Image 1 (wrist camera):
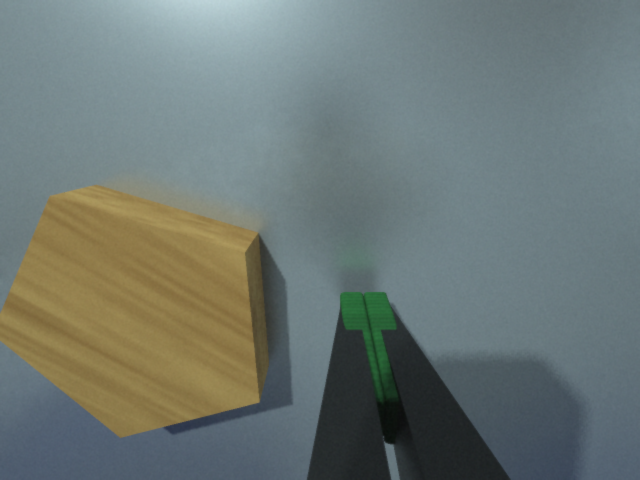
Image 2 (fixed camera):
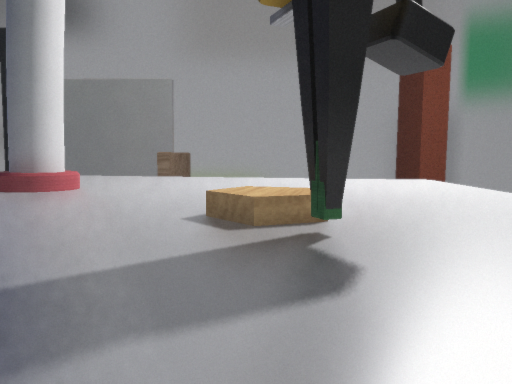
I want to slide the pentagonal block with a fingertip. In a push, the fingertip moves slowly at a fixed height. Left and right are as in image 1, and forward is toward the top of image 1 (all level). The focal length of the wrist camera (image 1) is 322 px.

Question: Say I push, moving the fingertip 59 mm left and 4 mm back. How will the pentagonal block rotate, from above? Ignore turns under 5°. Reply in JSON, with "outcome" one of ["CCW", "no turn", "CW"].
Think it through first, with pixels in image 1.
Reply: The push goes from (362, 308) to (174, 317).
In image 1, it goes mostly left.
The center of mass is at (150, 317).
The push's line passes through the center of mass.
Pushing left, through the center of mass, slides it with almost no turn.
Answer: {"outcome": "no turn"}

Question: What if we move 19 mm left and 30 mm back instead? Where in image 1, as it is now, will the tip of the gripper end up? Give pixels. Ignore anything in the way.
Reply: (303, 384)
